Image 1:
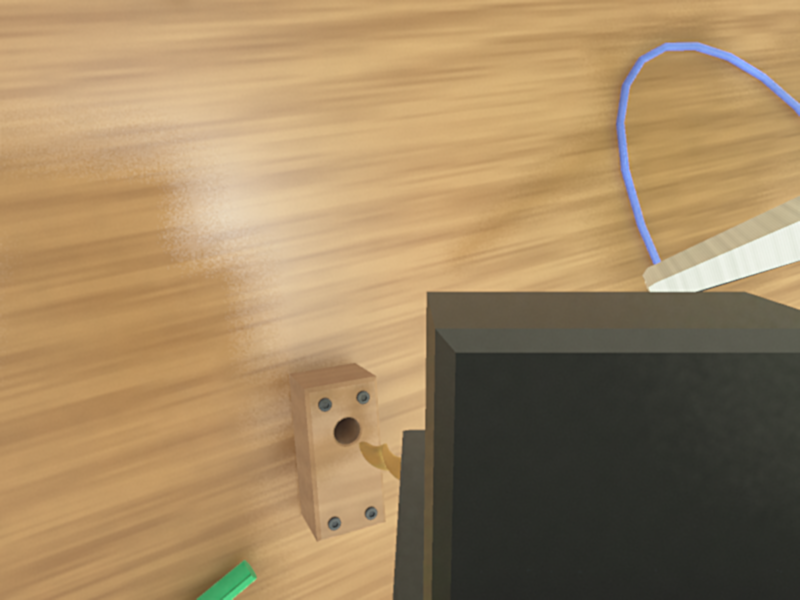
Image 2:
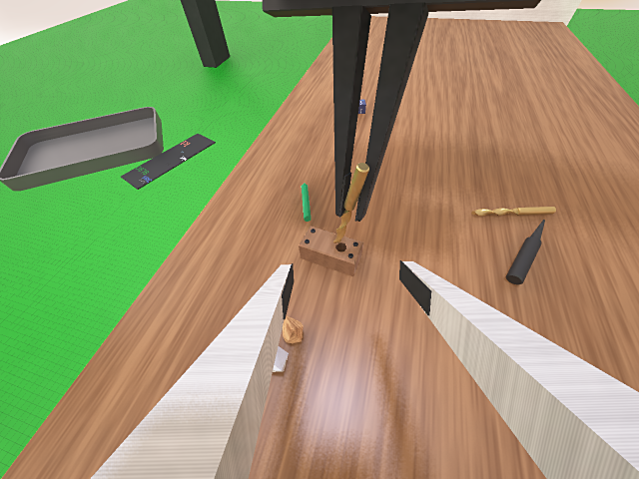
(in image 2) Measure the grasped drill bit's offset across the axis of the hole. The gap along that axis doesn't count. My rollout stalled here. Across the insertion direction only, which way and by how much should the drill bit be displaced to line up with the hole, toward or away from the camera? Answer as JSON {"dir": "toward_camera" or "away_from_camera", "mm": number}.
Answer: {"dir": "away_from_camera", "mm": 2}
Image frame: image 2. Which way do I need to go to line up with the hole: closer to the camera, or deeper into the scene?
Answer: Deeper into the scene.
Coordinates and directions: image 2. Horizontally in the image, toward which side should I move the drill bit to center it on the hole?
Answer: The right.
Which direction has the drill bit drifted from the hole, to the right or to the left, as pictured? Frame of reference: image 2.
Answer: It has drifted to the left.
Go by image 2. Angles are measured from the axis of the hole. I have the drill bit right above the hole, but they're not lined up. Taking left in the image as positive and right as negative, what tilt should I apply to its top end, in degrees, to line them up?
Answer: 10°
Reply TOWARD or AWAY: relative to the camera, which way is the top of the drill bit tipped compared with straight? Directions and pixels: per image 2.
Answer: TOWARD
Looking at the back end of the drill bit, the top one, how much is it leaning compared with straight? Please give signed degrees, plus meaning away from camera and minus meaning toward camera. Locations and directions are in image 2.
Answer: -4°
